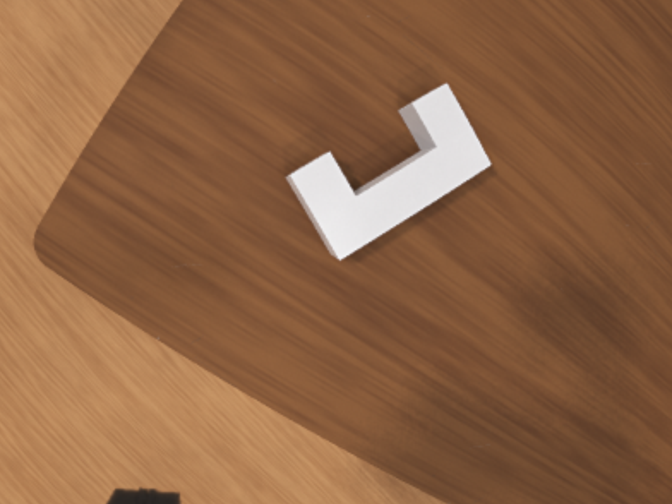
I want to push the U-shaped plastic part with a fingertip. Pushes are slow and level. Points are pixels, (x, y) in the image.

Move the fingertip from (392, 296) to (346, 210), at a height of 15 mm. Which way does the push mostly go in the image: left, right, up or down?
up

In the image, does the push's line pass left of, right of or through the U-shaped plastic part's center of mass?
Left of it

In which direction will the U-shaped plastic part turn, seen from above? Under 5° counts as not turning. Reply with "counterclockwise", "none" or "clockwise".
clockwise
